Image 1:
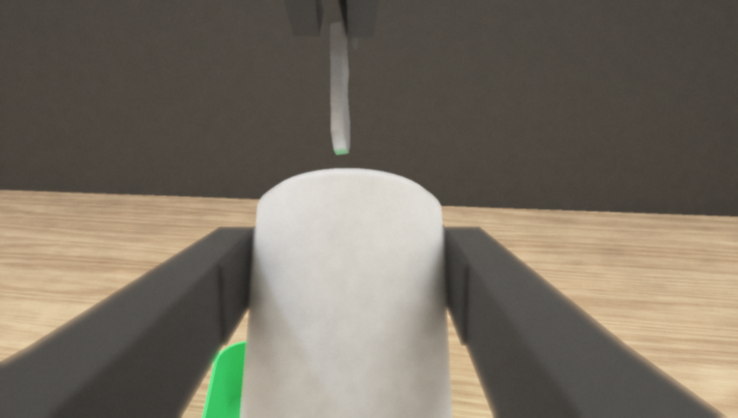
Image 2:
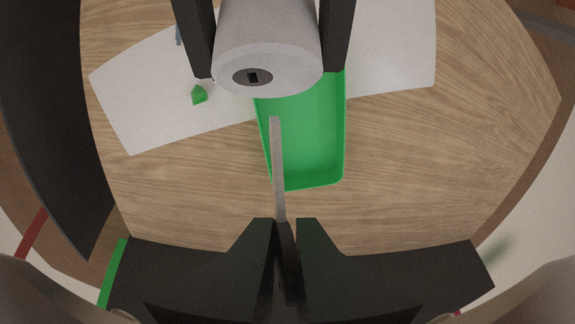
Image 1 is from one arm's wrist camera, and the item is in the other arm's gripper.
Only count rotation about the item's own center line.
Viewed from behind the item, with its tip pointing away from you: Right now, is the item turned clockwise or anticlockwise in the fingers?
clockwise
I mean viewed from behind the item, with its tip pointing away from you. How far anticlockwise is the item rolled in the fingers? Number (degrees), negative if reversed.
-11
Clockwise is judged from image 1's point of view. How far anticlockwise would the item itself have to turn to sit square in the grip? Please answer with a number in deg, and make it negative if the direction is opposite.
-11
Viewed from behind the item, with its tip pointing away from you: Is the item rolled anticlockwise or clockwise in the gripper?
clockwise
